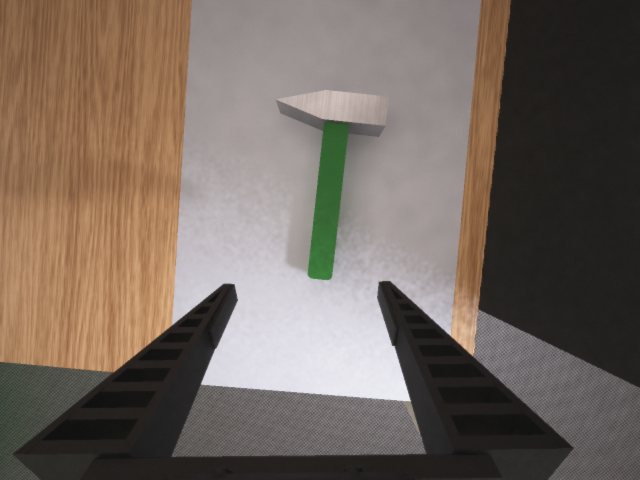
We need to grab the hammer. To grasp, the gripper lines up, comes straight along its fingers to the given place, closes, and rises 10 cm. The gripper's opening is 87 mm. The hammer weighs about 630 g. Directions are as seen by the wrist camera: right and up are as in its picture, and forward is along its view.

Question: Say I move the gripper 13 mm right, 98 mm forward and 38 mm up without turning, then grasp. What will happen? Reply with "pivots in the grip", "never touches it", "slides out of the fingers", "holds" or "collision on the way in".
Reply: never touches it

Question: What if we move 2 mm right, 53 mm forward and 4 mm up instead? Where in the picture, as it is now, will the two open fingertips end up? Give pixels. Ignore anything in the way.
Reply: (260, 273) and (365, 271)

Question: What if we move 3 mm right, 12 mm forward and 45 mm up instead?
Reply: (246, 221) and (377, 218)
